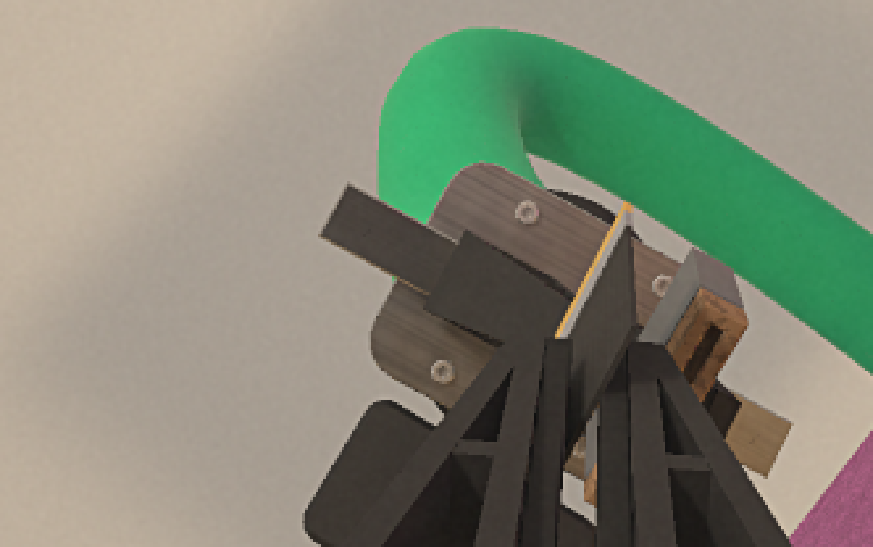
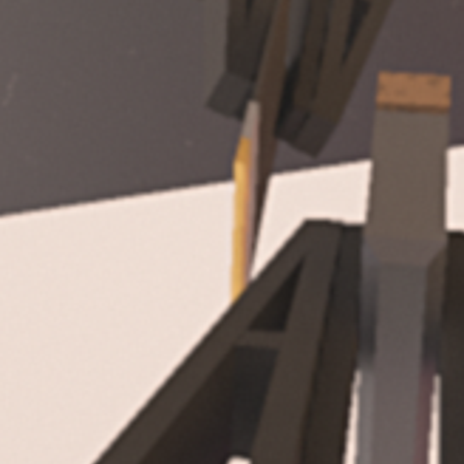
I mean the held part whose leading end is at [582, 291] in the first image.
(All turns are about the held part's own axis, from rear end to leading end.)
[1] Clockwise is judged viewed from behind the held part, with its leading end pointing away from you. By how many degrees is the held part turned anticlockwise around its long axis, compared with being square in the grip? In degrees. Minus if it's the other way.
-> -24
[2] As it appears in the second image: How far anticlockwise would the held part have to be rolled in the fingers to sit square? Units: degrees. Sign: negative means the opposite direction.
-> -24
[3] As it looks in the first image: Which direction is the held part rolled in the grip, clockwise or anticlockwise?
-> Clockwise
